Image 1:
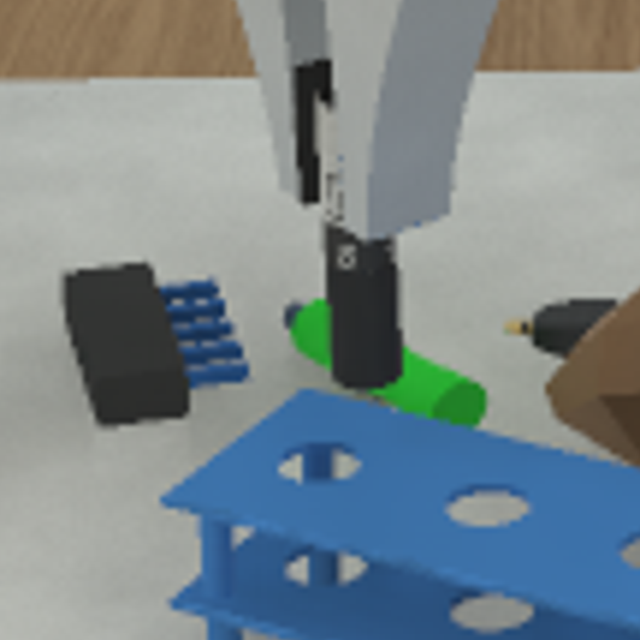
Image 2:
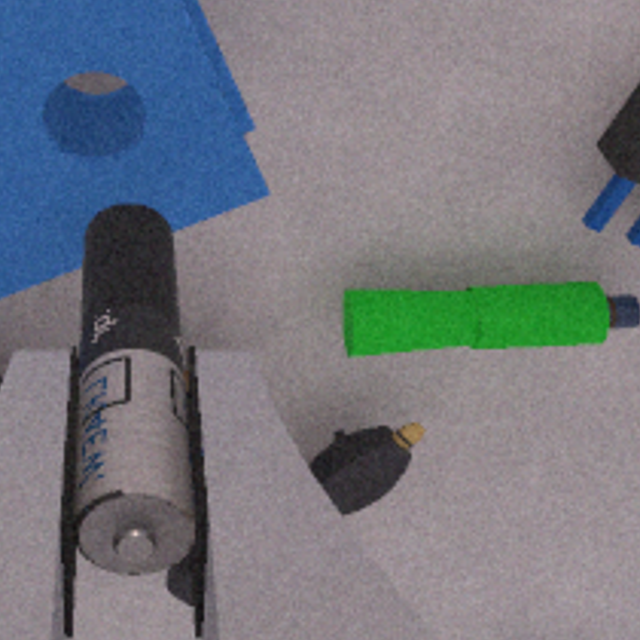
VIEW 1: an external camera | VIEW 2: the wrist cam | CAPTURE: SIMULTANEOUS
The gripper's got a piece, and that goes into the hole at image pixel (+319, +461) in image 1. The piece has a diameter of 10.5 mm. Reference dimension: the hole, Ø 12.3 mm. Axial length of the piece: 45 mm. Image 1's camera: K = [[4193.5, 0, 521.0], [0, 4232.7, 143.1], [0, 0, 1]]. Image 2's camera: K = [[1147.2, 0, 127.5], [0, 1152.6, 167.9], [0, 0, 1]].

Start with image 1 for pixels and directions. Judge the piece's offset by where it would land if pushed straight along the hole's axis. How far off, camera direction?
9.3 mm too far from the camera.
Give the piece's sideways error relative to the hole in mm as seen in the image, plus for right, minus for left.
+7.6 mm
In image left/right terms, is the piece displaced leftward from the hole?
No
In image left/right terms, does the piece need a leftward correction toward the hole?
Yes
